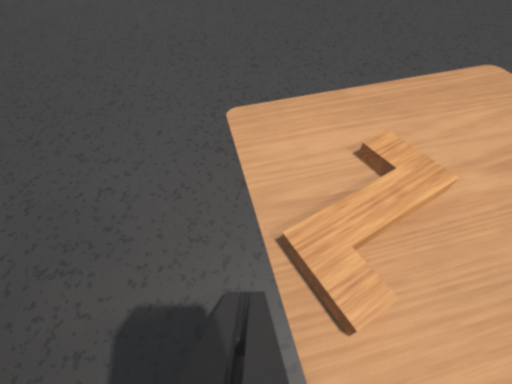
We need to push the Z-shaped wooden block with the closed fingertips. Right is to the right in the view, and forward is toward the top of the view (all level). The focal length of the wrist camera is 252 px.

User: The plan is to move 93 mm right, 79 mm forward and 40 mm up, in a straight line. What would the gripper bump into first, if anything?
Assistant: The Z-shaped wooden block

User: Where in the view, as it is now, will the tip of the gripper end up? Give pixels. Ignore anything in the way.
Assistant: (413, 124)

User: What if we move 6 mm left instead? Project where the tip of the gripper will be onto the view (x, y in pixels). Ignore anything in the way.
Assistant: (232, 298)

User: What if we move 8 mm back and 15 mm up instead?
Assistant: (243, 308)
